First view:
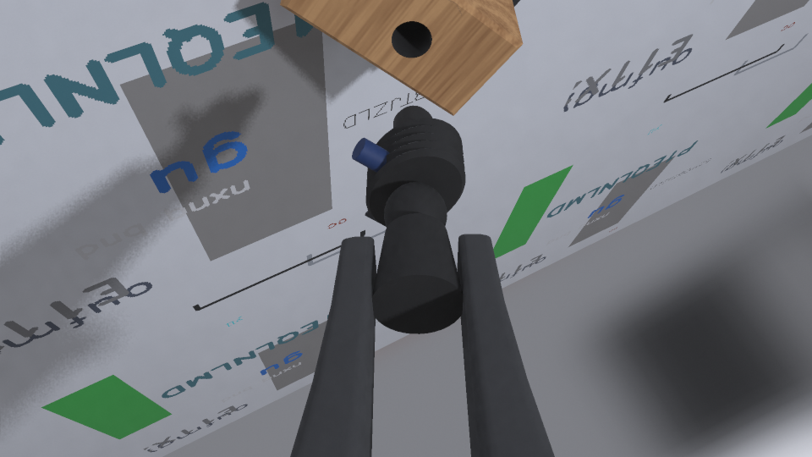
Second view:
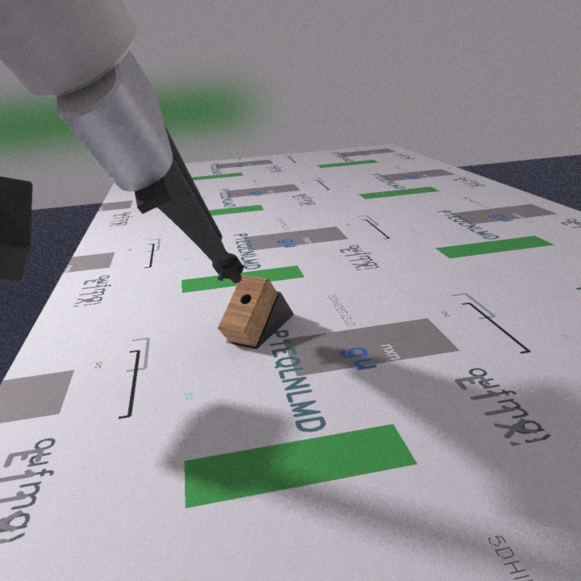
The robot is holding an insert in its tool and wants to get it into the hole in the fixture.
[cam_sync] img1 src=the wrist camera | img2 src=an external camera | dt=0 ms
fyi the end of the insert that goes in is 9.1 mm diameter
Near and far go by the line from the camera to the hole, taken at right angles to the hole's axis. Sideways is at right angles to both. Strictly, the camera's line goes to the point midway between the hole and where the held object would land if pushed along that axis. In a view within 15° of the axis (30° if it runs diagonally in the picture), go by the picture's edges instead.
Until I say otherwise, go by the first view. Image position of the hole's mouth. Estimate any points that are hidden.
[411, 40]
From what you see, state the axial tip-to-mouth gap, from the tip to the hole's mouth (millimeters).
28.3 mm
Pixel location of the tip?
[413, 119]
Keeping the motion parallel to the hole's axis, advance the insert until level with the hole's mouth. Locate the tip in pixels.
[411, 53]
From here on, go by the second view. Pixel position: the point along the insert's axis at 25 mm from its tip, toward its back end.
[225, 262]
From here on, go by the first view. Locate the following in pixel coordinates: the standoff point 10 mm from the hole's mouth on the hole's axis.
[412, 61]
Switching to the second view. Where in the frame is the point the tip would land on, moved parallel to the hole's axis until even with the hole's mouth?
[250, 297]
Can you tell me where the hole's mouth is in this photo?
[245, 299]
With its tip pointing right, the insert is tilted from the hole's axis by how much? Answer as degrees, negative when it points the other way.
0
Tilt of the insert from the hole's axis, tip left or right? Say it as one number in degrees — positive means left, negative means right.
0
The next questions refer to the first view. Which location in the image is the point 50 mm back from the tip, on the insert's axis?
[417, 287]
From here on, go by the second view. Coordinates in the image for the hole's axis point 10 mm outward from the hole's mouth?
[241, 293]
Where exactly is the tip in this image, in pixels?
[237, 279]
